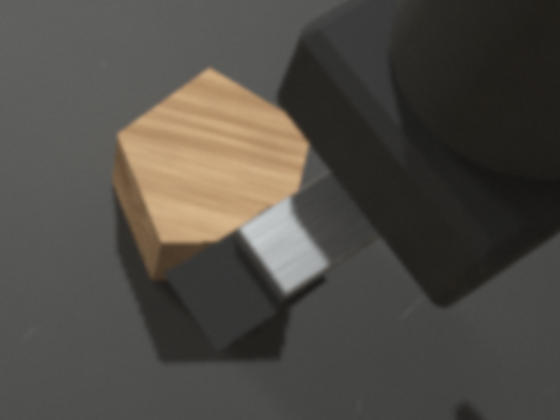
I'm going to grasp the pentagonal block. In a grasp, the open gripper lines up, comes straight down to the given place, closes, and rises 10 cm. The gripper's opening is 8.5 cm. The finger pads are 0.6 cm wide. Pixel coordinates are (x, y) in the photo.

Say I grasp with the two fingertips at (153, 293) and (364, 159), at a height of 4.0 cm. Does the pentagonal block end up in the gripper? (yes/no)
no
